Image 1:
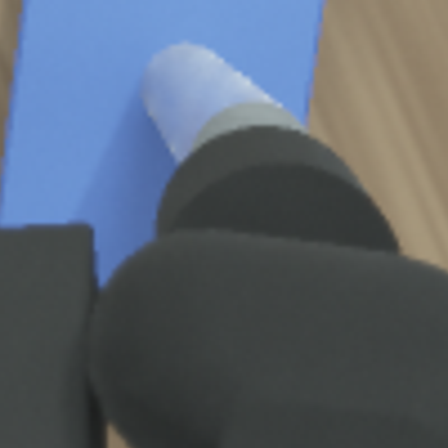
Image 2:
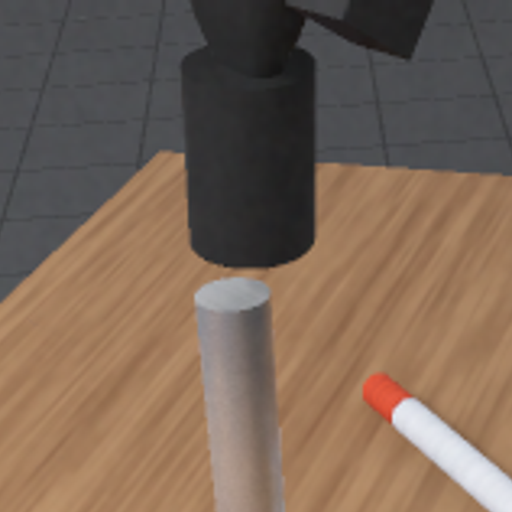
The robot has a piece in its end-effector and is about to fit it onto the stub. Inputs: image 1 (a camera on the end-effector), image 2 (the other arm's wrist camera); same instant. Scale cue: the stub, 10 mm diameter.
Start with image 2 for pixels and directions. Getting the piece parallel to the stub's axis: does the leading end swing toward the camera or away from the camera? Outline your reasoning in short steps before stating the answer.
If it were straight, the piece would be seen about 67° from end-on
It's seen about 65° from end-on
Its tail end leans 67 - 65 = 2° toward the camera, so its leading end points away from the camera
=> Toward
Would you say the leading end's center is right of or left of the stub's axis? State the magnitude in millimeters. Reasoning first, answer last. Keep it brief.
Leading end at (252, 241), stub at (232, 294)
Gap along the axis ≈ 5.4 mm
Pushed straight on, it lands at (255, 281)
Its miss has a component of 23.7 px right
Scale that way ≈ 7.64 px/mm
Offset = 23.7 / 7.64 = 3.1 mm
=> Right, 3.1 mm
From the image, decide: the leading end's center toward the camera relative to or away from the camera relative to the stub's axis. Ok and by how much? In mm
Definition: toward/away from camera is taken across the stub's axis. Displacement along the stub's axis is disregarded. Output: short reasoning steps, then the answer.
Leading end at (252, 241), stub at (232, 294)
Gap along the axis ≈ 5.4 mm
Pushed straight on, it lands at (255, 281)
Its miss has a component of 10.5 px away from the camera
Scale that way ≈ 3.31 px/mm
Offset = 10.5 / 3.31 = 3.2 mm
=> Away, 3.2 mm
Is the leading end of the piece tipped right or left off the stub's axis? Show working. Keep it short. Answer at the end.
Leading end at (252, 241)
20 mm back along its center line: (248, 79)
If it were straight, that would be at (240, 77)
The difference has a component of 7.9 px right
At about 8.33 px/mm, that's 7.9 / 8.33 = 0.9 mm
Its tail end leans asin(0.9 / 20) = 3° that way, so its leading end points left
=> Left
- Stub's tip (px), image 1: (253, 164)
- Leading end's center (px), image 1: (263, 232)
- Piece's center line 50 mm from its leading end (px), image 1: (314, 395)
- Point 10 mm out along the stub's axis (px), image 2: (226, 217)
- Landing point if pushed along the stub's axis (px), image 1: (255, 221)
